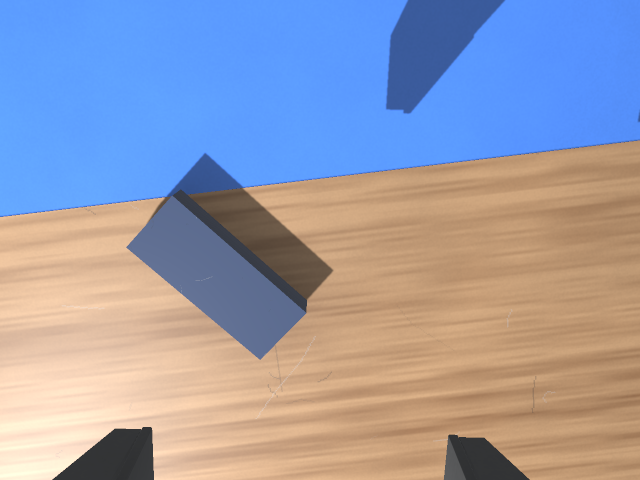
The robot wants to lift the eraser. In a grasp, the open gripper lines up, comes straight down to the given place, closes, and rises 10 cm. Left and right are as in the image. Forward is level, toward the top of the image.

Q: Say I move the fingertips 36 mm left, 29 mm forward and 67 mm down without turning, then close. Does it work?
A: Yes.

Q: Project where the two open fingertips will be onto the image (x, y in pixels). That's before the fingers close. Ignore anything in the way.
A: (81, 238) and (275, 244)

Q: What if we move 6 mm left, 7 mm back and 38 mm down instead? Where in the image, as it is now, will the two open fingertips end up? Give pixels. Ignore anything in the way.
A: (171, 396) and (387, 402)
